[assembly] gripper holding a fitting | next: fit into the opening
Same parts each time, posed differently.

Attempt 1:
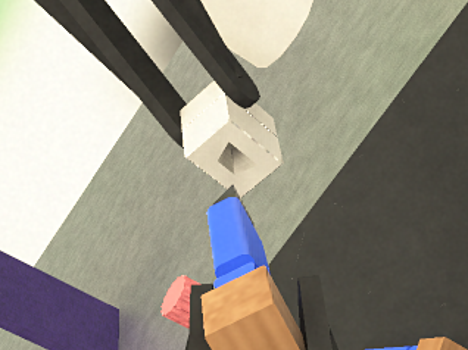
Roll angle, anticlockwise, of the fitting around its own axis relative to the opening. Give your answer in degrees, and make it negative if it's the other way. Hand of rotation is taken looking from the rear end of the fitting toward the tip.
-19
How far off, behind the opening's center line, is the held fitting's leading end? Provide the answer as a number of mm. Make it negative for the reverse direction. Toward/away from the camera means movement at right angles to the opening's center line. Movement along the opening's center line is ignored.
-19
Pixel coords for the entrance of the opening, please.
x=234, y=160
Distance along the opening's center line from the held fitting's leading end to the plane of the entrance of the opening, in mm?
45 mm

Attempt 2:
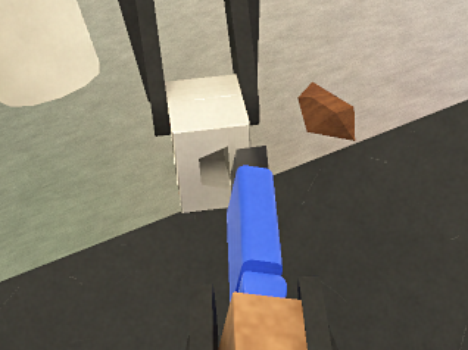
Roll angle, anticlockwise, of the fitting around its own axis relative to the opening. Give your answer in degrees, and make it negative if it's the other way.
-15
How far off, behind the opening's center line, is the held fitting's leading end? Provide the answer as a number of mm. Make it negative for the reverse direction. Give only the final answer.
-1
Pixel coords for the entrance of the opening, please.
x=214, y=170
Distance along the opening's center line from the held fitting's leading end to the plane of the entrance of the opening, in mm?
2 mm
